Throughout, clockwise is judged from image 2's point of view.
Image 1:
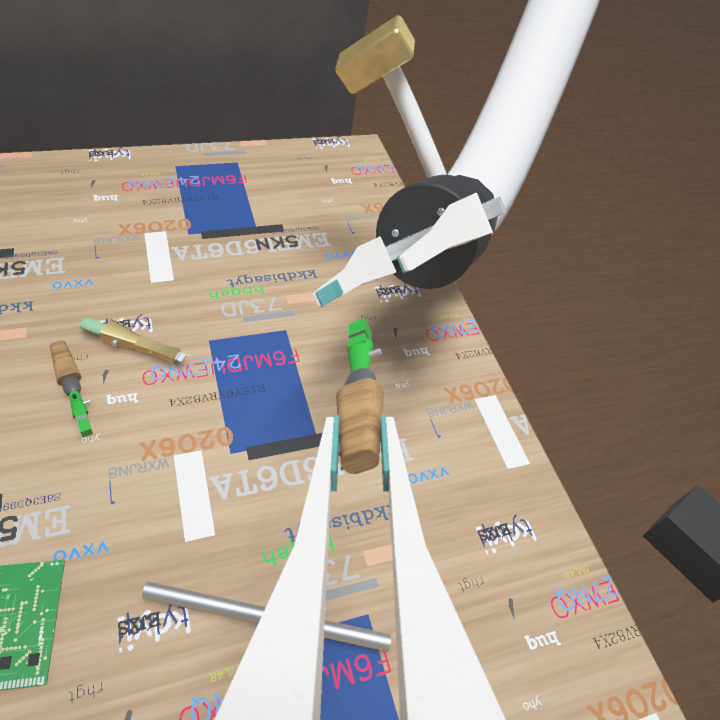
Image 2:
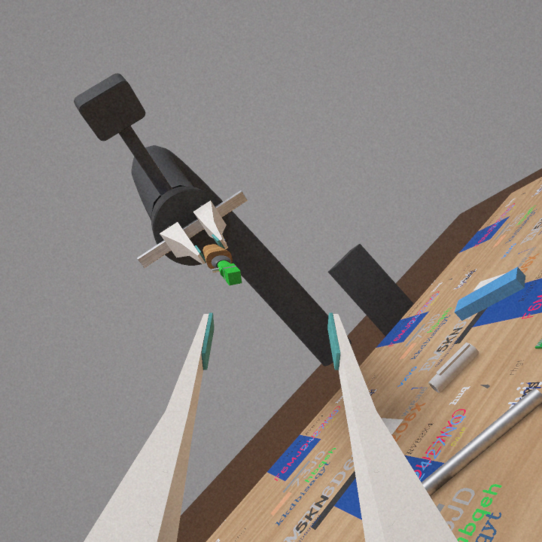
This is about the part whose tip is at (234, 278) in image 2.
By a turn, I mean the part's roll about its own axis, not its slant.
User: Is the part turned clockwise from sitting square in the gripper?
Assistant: Yes
